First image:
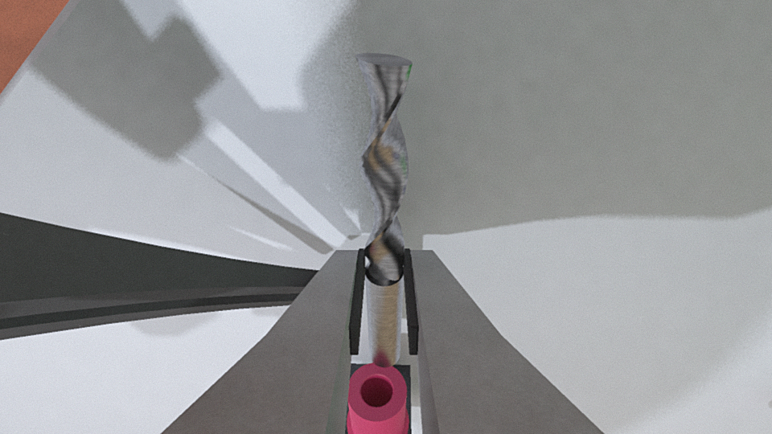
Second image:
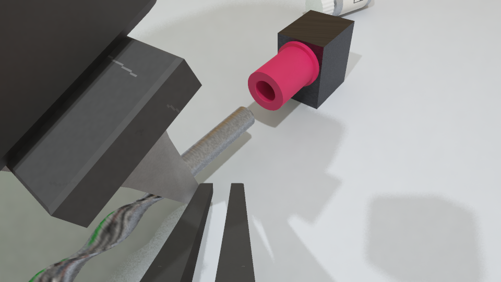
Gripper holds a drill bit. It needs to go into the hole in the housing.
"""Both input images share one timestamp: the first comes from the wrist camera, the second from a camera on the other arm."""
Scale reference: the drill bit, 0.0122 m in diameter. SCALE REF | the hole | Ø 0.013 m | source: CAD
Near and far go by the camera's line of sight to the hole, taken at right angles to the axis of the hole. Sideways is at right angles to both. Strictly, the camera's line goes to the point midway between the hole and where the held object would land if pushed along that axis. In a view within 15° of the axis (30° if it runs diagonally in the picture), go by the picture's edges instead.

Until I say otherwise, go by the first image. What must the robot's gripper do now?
Move the drill bit 3 mm to the left and 9 mm toward the viewer. Then guide it straight in.
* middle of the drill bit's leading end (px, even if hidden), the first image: [384, 354]
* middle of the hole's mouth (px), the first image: [376, 390]
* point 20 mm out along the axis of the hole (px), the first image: [376, 366]
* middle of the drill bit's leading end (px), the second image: [247, 114]
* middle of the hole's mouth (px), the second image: [264, 91]
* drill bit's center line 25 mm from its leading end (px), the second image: [216, 141]
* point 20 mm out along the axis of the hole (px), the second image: [241, 111]
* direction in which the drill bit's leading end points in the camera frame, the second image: [0.63, -0.59, 0.51]
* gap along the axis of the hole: 13 mm
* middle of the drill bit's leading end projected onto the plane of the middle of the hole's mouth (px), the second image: [261, 102]
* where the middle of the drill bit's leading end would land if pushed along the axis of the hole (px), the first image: [384, 369]

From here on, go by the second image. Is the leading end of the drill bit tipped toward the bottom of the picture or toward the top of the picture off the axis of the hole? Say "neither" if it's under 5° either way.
neither

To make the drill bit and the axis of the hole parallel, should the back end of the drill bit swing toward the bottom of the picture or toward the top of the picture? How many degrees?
0°
